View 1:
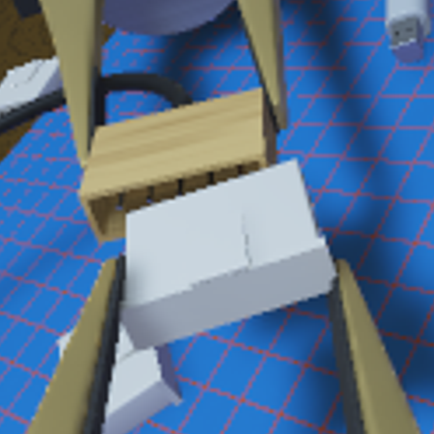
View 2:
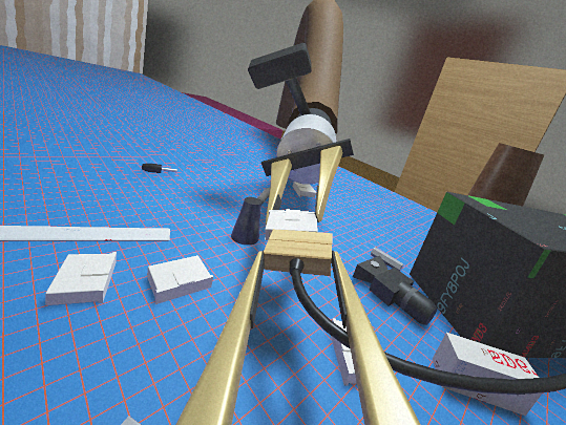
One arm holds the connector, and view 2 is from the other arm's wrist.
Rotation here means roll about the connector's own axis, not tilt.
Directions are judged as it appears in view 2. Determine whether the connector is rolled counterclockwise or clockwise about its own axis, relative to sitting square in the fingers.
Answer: clockwise
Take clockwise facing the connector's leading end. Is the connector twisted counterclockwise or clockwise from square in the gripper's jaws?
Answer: clockwise
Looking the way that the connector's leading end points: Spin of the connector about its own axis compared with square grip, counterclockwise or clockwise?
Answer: counterclockwise
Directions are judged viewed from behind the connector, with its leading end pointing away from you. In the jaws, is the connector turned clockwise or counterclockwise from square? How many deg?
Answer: 19° counterclockwise
